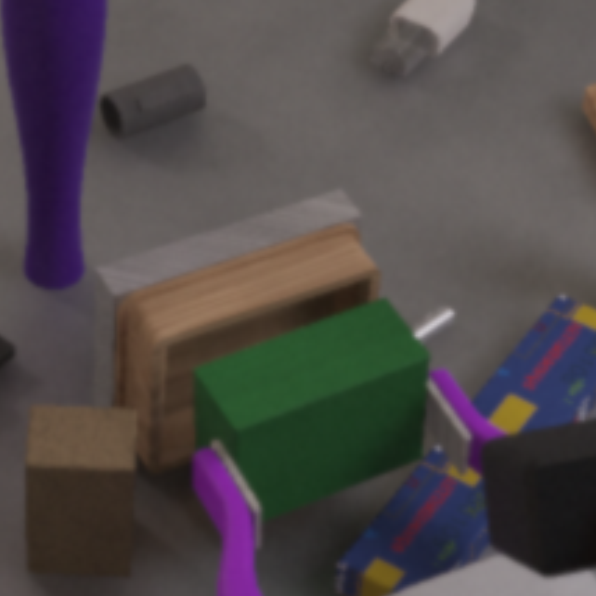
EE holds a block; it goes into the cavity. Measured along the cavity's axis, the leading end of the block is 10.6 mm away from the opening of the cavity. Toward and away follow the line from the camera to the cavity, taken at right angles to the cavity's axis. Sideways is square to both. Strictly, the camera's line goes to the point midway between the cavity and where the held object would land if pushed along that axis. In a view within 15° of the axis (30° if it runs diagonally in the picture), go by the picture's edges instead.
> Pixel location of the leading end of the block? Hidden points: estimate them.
(288, 383)
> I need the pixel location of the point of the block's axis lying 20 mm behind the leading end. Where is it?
(327, 438)
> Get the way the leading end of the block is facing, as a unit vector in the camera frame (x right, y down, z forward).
[-0.40, -0.61, 0.68]
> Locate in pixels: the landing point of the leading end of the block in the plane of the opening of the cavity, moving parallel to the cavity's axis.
(267, 355)
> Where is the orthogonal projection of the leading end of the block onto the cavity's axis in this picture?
(283, 400)
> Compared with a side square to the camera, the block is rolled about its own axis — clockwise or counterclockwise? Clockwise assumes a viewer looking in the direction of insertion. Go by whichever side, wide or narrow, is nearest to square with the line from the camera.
Clockwise
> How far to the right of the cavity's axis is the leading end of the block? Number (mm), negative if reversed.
3
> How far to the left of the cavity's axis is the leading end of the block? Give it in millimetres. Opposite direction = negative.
-3
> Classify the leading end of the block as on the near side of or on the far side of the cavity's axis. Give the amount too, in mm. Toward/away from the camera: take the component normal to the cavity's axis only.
Near side, 5 mm
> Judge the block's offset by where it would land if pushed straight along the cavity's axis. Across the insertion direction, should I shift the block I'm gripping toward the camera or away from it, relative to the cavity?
I should shift it away from the camera.
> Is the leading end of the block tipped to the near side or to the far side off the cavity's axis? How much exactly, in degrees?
Far side, 1 degree
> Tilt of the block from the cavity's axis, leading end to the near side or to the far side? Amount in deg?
Far side, 1 degree
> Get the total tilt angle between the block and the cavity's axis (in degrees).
1 degree
